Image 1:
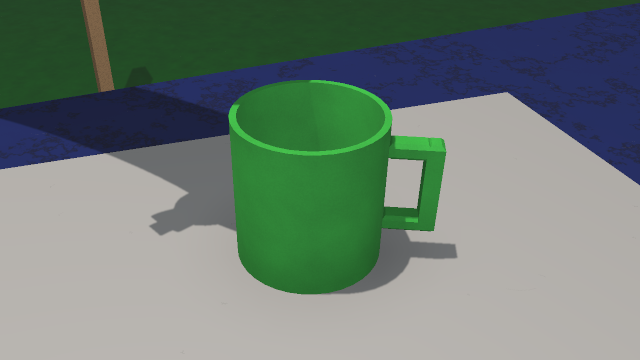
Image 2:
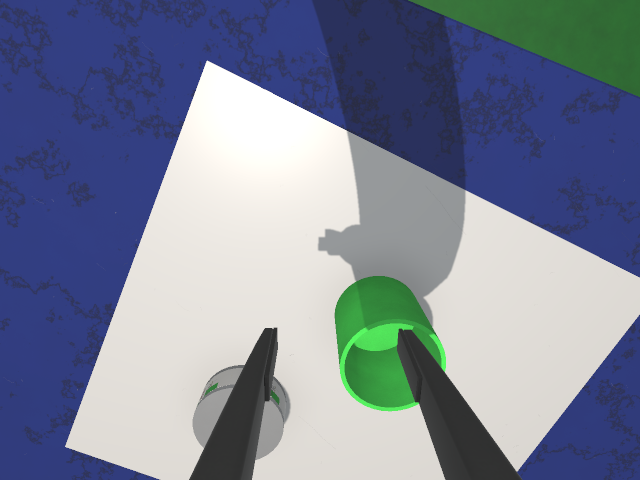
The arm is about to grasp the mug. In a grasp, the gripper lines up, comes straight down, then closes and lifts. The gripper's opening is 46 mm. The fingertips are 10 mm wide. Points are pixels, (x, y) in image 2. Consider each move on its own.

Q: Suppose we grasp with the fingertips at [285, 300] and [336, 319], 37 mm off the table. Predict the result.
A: A finger hits the mug on the way in.

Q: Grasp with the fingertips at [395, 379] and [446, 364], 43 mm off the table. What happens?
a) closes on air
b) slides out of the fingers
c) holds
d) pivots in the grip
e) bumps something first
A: e

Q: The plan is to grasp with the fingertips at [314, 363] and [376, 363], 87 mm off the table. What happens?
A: The fingers miss it, and close on air.

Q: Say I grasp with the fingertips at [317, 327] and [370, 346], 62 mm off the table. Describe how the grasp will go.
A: It's held firmly, and lifts cleanly.

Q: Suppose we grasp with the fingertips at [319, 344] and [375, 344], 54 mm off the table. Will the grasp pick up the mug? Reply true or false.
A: true

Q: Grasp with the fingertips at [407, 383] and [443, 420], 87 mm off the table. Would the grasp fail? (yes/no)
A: yes
